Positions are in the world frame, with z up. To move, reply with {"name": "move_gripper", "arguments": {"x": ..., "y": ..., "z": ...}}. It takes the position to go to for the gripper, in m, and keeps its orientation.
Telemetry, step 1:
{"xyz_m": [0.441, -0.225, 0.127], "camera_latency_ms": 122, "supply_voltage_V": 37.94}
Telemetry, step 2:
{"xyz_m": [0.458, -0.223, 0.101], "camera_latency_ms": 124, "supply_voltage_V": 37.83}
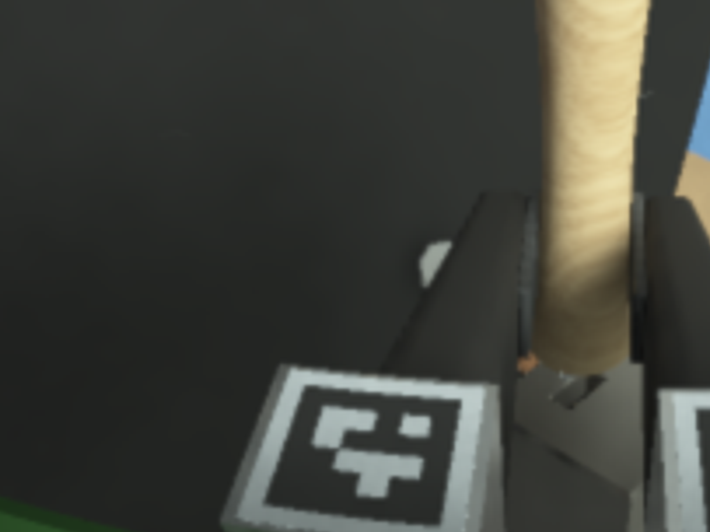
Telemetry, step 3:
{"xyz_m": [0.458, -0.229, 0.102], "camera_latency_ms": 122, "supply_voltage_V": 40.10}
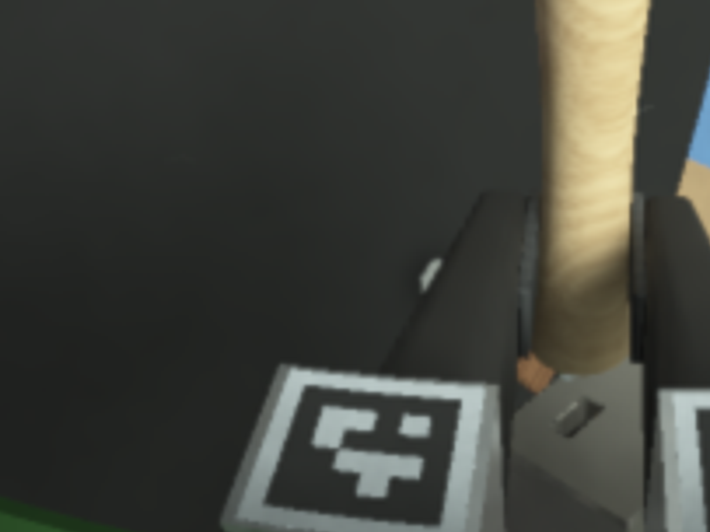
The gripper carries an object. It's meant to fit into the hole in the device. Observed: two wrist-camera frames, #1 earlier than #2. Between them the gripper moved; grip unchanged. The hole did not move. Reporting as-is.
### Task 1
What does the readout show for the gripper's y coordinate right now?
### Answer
-0.229 m
